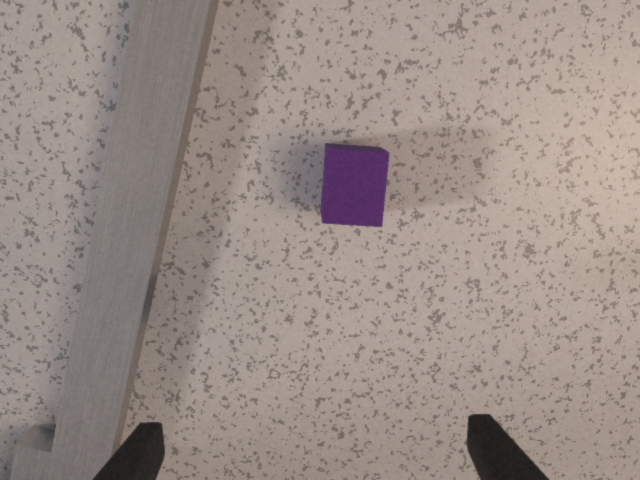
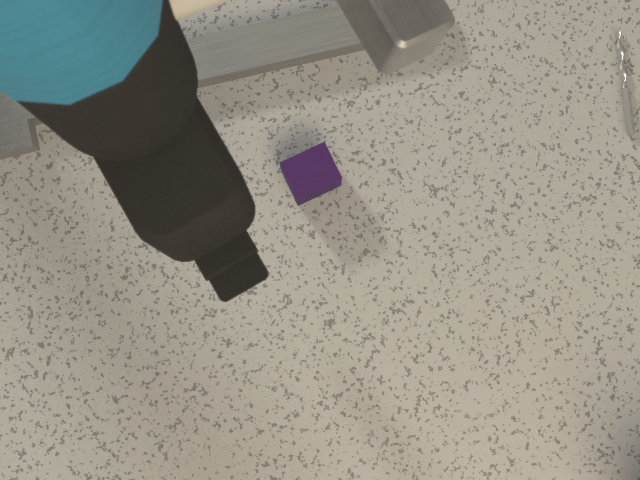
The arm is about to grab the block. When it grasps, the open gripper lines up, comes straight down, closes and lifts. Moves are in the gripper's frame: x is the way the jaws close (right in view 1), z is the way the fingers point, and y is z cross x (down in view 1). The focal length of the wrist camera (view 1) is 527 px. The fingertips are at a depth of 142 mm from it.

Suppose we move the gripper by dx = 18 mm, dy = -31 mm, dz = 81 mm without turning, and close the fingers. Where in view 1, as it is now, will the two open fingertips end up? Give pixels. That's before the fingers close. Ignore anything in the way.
(255, 247) and (457, 243)

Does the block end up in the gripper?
No

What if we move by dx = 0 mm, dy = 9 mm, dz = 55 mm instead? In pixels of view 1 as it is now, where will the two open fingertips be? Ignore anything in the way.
(205, 368) and (423, 363)

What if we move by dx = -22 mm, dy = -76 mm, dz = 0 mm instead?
(39, 156) and (391, 150)

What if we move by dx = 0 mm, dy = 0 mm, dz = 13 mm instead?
(175, 411) and (454, 404)
